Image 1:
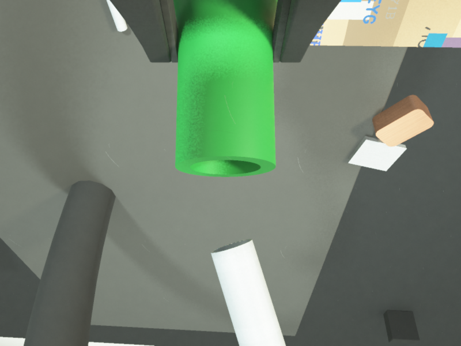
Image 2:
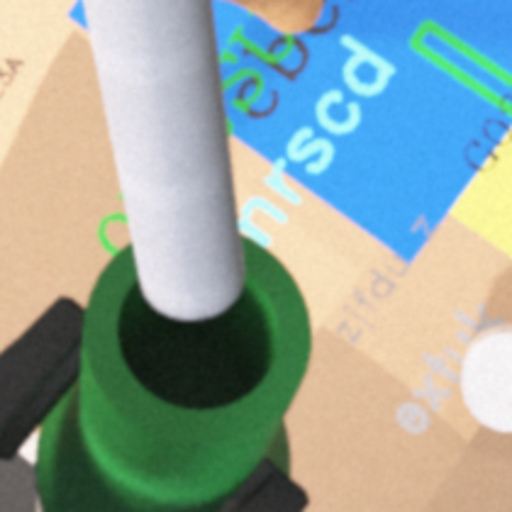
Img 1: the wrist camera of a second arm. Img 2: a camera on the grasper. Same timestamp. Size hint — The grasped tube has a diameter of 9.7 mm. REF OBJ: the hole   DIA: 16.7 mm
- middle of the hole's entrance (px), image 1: (225, 167)
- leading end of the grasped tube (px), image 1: (231, 245)
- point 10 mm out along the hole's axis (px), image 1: (225, 210)
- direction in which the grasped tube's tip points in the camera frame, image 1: [-0.30, -0.95, 0.08]
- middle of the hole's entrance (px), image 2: (197, 330)
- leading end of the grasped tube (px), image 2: (192, 275)
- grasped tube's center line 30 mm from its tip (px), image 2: (157, 58)
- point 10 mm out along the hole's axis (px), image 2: (205, 300)
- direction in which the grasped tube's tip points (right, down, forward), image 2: [0.16, 0.65, 0.75]
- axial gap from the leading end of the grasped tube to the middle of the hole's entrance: 18.1 mm
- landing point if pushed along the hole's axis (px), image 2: (179, 332)
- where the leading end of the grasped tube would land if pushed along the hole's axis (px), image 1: (231, 166)
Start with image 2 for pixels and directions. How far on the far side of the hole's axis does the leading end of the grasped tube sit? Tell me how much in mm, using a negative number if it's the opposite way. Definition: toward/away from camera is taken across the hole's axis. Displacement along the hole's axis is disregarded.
-0.6
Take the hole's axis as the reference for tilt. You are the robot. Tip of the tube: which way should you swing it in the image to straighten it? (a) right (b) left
b
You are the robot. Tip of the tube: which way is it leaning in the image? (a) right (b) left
a
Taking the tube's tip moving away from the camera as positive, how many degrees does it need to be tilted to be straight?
13.6°
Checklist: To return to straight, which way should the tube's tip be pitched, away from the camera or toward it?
The tip should be pitched 13.6° away from the camera.
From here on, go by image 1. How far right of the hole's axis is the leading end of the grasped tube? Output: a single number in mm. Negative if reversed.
1.3
